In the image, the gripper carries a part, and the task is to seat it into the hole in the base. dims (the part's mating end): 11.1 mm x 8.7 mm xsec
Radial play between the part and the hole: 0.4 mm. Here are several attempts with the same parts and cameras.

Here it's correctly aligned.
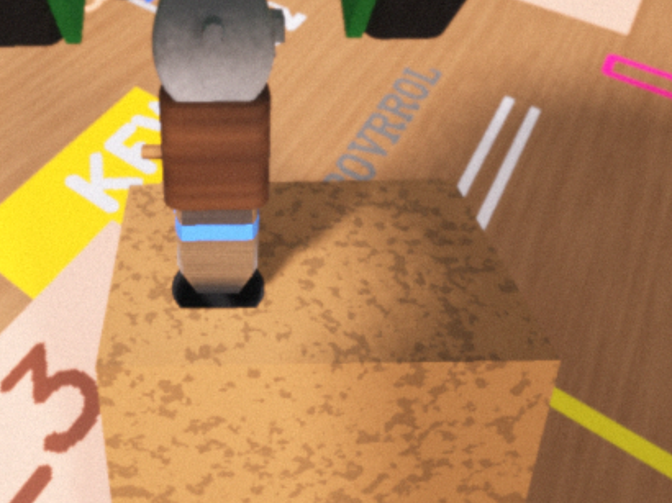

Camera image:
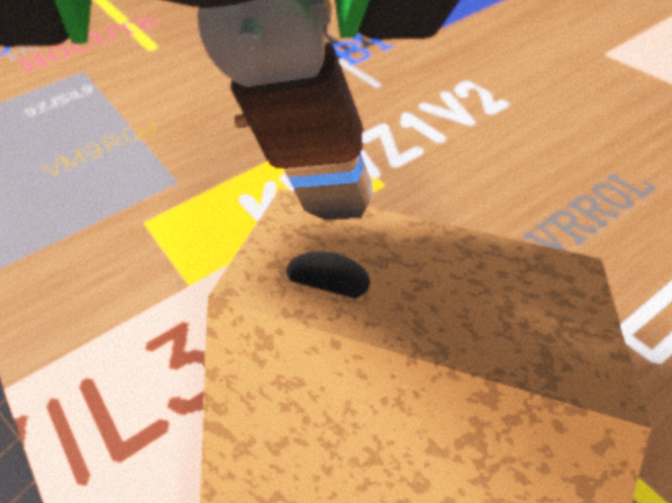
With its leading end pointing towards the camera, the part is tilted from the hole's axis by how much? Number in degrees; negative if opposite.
-27.4

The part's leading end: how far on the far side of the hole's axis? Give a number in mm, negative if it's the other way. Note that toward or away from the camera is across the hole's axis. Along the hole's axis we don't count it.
-1
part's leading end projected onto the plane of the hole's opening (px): (336, 279)

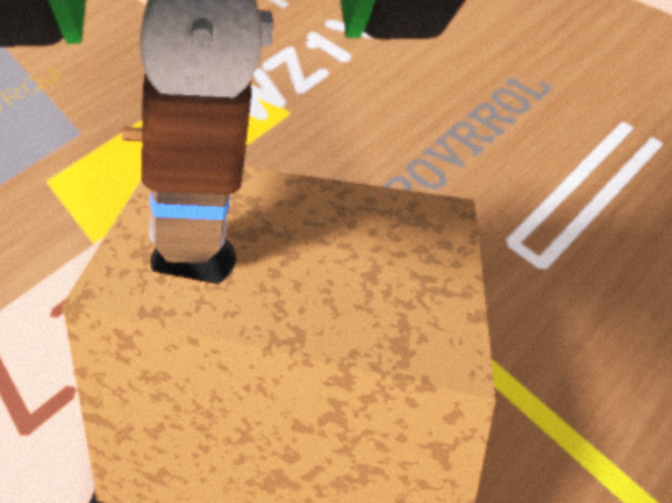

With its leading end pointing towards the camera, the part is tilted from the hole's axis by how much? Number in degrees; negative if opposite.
-6.3

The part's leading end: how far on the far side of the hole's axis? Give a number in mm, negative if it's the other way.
-1
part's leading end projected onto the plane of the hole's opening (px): (187, 265)

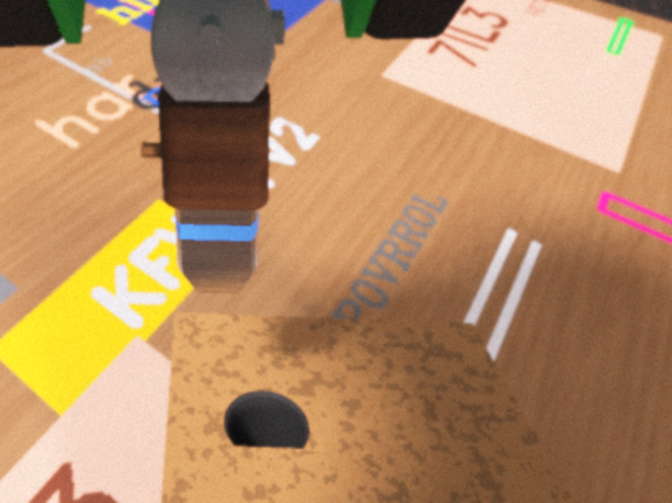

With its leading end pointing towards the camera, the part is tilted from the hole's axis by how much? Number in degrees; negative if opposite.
-7.5

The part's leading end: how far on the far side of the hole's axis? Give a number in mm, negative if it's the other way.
-2
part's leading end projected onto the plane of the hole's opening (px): (210, 431)

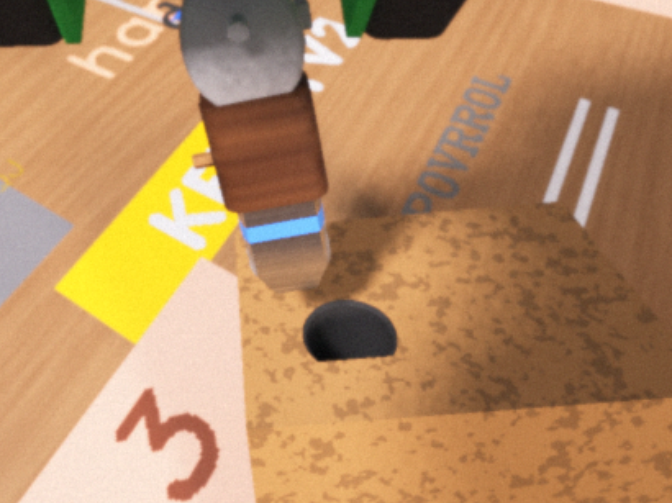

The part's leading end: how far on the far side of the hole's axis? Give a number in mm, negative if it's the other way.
1
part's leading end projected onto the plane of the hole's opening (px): (298, 328)

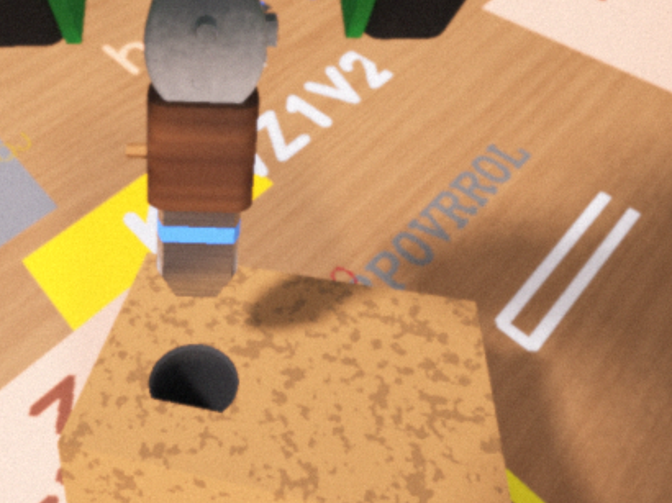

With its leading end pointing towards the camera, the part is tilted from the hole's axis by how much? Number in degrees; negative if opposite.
0.5

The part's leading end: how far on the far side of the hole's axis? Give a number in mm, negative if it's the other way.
2
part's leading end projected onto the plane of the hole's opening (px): (199, 367)
